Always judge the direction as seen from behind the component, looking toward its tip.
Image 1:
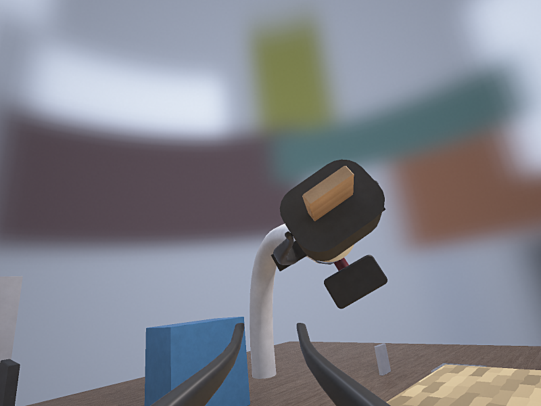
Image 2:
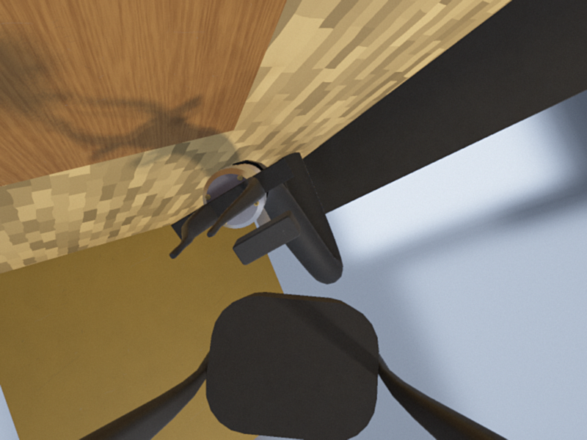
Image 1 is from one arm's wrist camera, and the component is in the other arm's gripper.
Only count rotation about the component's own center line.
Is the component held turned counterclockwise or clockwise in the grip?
clockwise
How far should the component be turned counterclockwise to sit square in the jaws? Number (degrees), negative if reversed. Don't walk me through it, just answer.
5
